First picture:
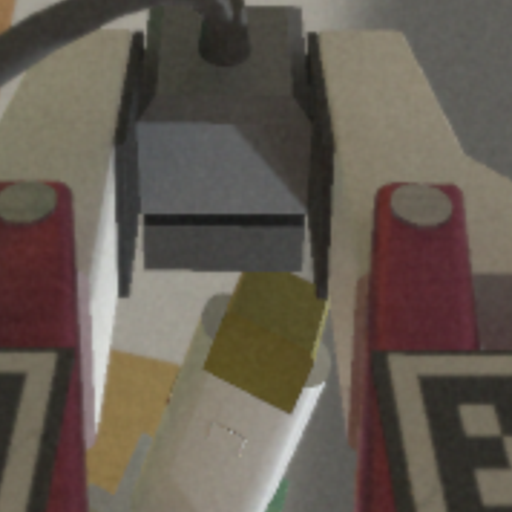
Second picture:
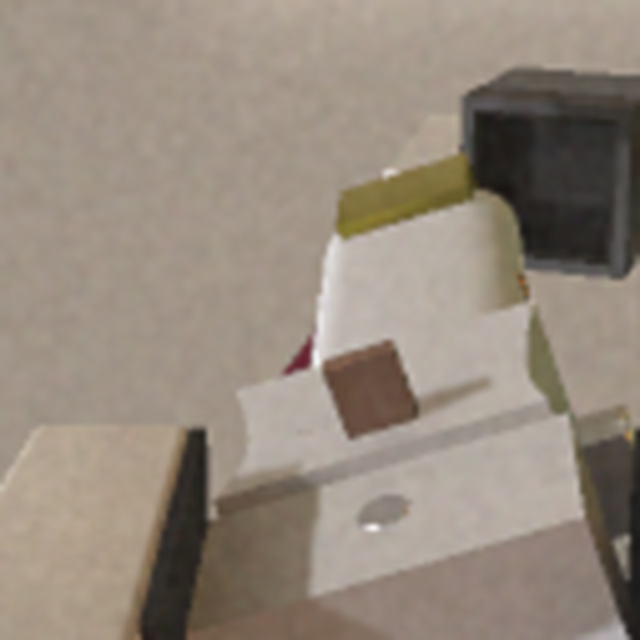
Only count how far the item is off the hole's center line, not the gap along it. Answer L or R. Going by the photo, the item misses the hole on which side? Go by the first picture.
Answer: R

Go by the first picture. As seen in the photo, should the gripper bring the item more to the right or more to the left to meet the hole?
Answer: It should bring it more to the left.

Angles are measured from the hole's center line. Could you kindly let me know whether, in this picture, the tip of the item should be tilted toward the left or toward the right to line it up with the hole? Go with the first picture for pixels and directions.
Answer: The tip should be tilted toward the left.

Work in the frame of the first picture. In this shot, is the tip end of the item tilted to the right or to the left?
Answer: It's tilted to the right.

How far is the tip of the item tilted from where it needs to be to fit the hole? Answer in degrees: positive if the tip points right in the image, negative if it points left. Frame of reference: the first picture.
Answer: +16°

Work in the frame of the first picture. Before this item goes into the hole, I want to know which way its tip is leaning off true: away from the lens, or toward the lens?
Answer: Away from the lens

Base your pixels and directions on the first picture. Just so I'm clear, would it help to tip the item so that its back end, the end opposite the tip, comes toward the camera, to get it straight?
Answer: No

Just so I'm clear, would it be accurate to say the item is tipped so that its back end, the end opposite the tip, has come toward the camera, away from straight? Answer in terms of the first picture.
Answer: Yes
